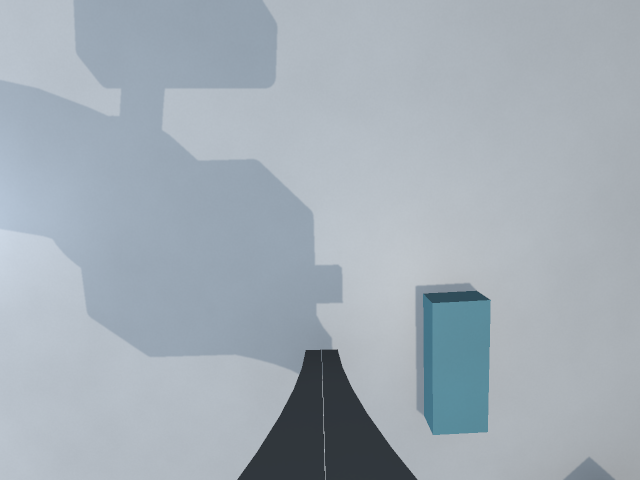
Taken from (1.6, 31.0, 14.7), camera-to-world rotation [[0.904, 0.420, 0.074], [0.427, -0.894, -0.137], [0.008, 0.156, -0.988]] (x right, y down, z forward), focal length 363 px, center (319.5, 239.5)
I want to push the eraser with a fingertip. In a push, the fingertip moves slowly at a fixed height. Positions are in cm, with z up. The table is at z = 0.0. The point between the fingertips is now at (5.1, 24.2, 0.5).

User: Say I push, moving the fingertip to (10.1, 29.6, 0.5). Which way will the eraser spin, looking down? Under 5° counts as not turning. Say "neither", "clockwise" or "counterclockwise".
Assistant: clockwise
